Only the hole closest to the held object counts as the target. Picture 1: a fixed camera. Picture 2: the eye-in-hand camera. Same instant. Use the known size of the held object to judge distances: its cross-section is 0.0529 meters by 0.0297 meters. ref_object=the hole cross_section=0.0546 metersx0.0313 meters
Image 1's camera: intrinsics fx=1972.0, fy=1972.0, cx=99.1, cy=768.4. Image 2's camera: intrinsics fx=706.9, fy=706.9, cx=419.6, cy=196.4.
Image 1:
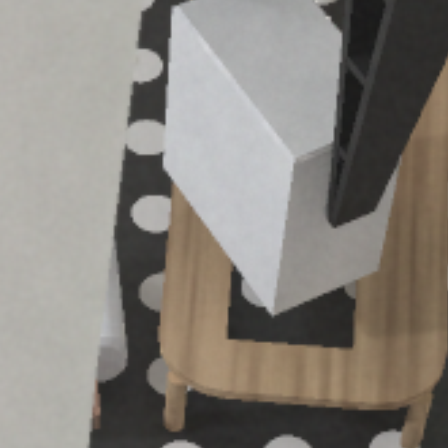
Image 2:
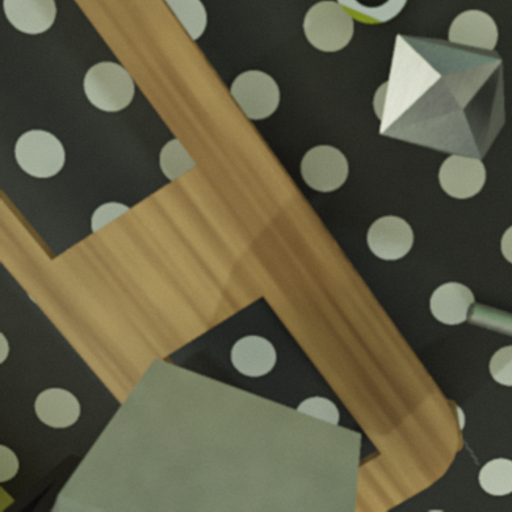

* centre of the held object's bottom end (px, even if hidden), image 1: (268, 220)
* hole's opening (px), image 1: (295, 257)
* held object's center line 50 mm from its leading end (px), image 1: (288, 64)
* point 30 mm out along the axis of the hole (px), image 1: (308, 171)
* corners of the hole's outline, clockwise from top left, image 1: (239, 169), (361, 178), (354, 349), (226, 339)
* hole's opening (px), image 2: (274, 407)
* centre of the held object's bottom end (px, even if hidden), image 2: (239, 444)
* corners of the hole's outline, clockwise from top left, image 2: (162, 358), (262, 295), (381, 454), (285, 510)
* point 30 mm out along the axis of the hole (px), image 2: (253, 479)
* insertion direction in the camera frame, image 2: [-0.04, -0.24, 0.97]
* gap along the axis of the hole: 11 mm
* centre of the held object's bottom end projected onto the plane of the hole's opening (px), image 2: (248, 419)
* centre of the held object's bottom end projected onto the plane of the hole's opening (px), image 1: (264, 251)
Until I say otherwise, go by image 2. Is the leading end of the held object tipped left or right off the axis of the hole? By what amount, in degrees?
right, 0.2°
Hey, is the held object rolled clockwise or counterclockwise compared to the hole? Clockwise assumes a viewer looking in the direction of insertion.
counterclockwise
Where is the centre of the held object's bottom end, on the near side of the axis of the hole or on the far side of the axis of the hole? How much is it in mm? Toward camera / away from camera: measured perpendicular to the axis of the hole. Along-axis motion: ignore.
far side, 6 mm
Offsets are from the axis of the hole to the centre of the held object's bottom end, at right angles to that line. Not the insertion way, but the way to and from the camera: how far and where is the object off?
6 mm too far from the camera
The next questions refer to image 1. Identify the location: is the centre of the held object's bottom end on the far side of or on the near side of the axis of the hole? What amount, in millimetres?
0 mm
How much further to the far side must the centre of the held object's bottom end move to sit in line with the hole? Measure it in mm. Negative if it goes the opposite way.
0
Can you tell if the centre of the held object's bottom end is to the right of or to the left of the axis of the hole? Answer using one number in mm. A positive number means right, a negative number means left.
-8
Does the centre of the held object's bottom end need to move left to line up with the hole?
no
